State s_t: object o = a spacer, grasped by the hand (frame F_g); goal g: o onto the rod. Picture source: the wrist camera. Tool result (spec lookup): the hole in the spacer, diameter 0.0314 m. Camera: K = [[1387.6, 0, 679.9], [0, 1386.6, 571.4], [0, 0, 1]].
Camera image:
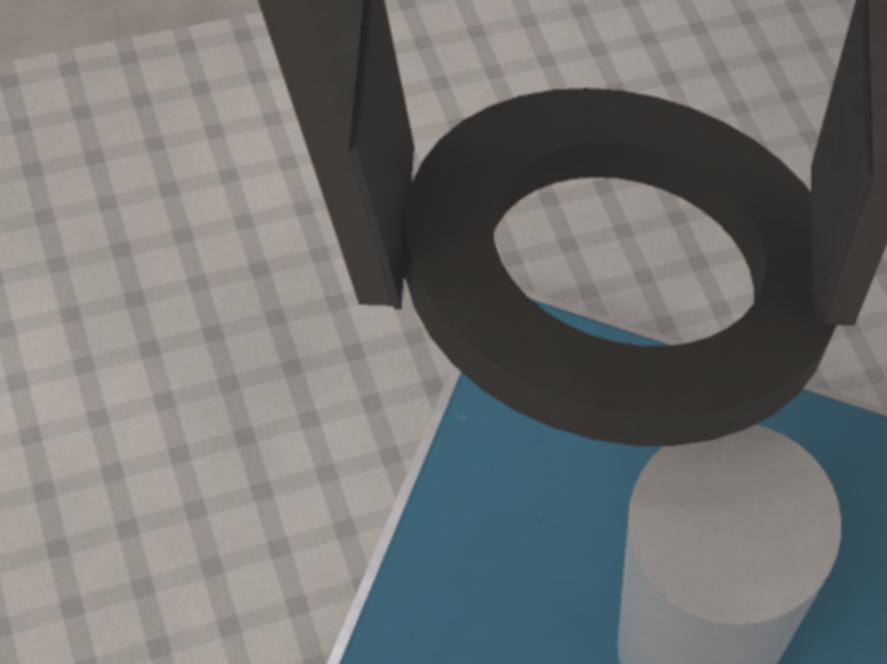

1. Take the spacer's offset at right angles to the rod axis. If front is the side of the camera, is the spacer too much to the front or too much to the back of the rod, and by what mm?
Too much to the back, 25 mm.
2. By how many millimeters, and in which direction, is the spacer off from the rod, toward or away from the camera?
25 mm away from the camera
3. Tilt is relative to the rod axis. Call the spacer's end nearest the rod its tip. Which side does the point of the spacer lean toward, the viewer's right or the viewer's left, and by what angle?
The viewer's left, 6°
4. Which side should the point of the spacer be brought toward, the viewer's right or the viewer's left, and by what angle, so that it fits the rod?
The viewer's right, 6°
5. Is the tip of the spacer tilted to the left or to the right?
The tip is tilted to the left.
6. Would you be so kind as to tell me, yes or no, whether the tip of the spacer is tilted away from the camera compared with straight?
No
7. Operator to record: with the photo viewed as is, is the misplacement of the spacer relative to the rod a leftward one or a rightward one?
Leftward
